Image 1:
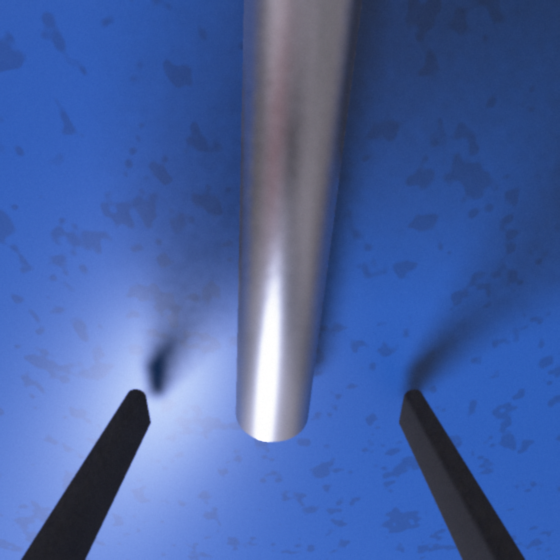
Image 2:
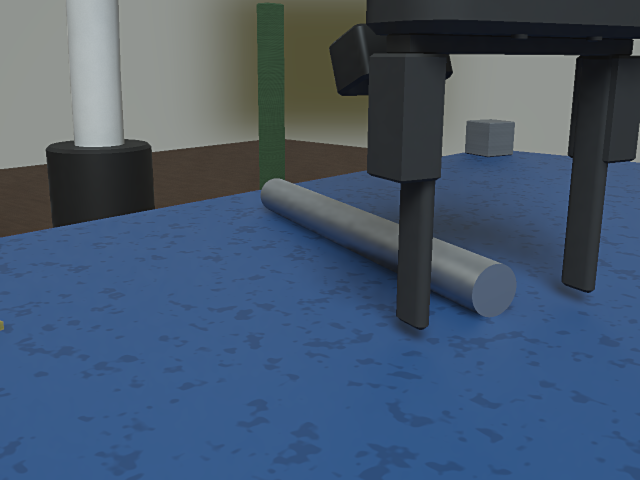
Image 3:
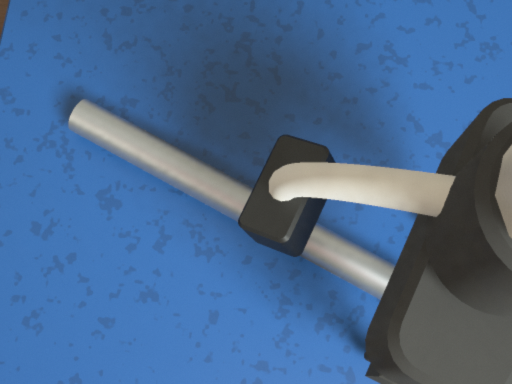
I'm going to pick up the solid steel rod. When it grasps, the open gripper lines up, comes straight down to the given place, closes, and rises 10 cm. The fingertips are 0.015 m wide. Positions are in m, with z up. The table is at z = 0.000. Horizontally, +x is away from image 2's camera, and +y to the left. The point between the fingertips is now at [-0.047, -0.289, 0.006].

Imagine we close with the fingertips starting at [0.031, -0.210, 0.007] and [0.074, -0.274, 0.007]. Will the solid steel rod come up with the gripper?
Yes
